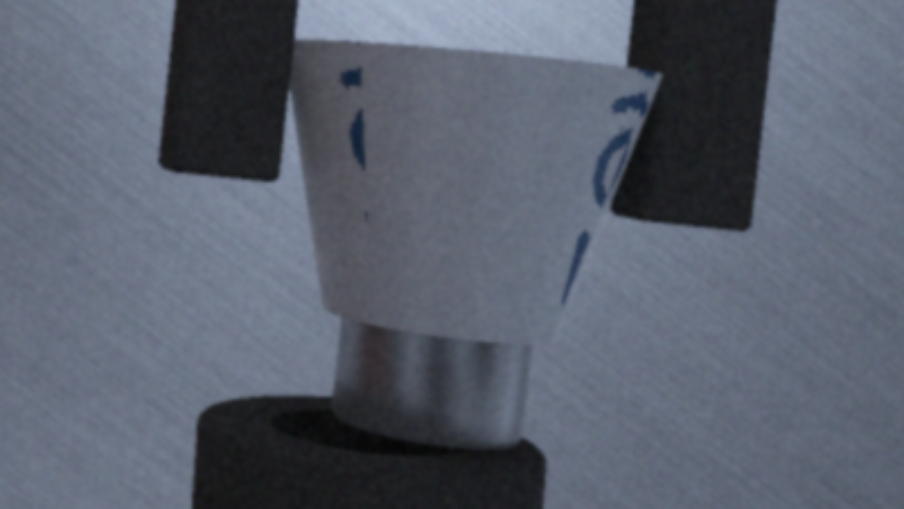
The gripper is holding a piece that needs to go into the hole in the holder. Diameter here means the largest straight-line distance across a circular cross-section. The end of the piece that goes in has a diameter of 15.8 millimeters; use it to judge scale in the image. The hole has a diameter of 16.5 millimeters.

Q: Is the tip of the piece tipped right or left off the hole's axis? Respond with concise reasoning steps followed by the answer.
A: Tip at (424, 427)
30 mm back along its center line: (462, 81)
If it were straight, that would be at (449, 80)
The difference has a component of 13.5 px right
At about 12.35 px/mm, that's 13.5 / 12.35 = 1.1 mm
Its tail end leans asin(1.1 / 30) = 2° that way, so its tip points left
Answer: Left

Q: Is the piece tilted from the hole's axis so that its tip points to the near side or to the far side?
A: Near side
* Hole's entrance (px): (367, 431)
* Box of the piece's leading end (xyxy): [335, 407, 517, 449]
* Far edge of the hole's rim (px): (370, 412)
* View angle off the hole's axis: 78 degrees
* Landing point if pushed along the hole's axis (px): (423, 437)
